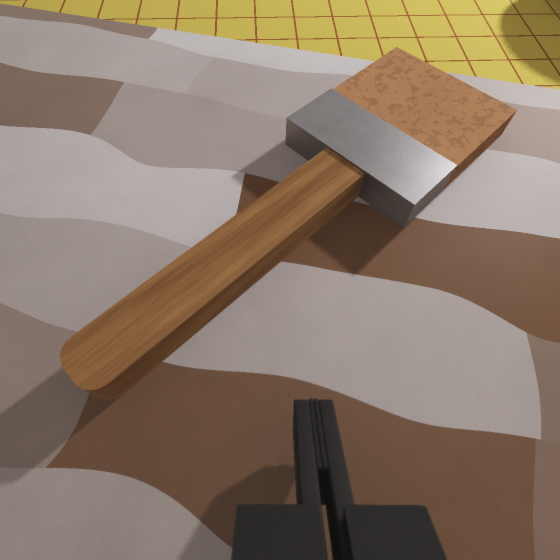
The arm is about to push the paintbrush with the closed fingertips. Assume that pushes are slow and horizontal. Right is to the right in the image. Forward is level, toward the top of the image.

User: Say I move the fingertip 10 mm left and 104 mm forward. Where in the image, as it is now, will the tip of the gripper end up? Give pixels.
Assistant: (275, 135)

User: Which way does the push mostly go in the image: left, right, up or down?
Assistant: up

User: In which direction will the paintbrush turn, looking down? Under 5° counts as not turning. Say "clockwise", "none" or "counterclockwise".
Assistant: clockwise

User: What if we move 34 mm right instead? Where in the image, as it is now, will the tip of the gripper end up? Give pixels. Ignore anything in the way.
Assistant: (444, 415)
